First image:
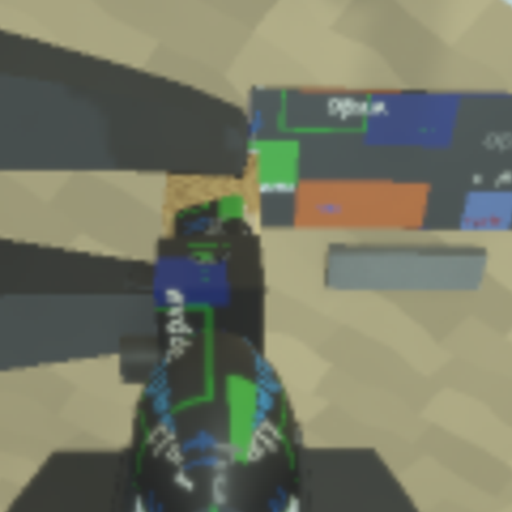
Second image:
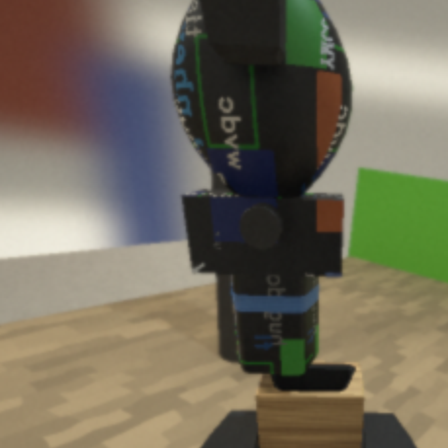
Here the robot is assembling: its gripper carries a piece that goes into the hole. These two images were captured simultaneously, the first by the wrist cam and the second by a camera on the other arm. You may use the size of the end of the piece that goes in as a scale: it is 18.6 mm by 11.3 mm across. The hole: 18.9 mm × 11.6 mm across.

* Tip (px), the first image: [209, 244]
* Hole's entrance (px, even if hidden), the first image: [213, 275]
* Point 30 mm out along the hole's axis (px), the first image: [209, 384]
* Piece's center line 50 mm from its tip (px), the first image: [215, 454]
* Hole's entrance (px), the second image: [311, 376]
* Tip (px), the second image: [276, 363]
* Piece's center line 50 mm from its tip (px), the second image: [263, 90]
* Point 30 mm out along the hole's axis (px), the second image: [310, 240]
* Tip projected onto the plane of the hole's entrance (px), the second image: [277, 376]
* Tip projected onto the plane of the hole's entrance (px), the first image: [210, 234]

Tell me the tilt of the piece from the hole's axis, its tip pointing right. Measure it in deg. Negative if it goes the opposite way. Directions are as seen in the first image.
-2

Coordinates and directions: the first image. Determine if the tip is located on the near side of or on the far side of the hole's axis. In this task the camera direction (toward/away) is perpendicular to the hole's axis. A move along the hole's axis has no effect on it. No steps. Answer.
Near side

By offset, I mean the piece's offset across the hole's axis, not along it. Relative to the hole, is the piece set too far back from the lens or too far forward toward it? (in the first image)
Too far forward toward the lens, 7.8 mm.

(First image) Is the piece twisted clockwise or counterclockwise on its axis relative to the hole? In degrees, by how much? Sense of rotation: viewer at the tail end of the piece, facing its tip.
0°
